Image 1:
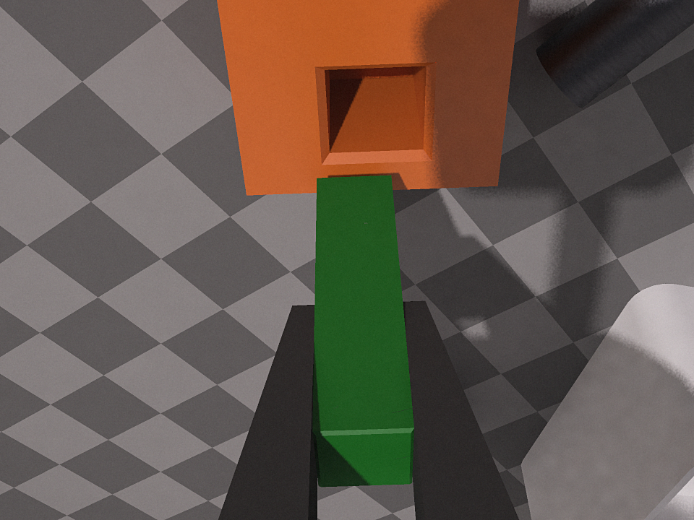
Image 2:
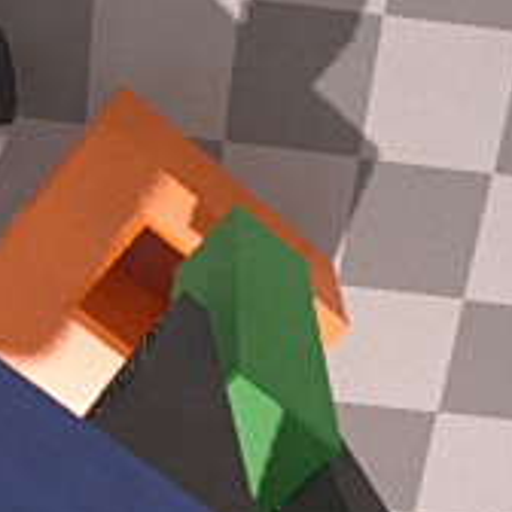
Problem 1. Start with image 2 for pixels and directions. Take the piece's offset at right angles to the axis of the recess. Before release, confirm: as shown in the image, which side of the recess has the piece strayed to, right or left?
Right
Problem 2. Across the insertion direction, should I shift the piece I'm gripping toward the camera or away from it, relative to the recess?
I should shift it away from the camera.
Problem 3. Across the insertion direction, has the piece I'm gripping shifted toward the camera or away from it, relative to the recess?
It has shifted toward the camera.
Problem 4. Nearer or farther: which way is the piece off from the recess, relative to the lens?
Nearer
